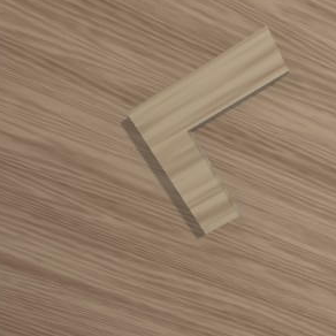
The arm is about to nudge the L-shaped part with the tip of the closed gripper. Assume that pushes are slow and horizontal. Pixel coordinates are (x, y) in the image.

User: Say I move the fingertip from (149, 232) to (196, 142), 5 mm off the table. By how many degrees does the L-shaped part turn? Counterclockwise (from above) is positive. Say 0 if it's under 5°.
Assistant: 0
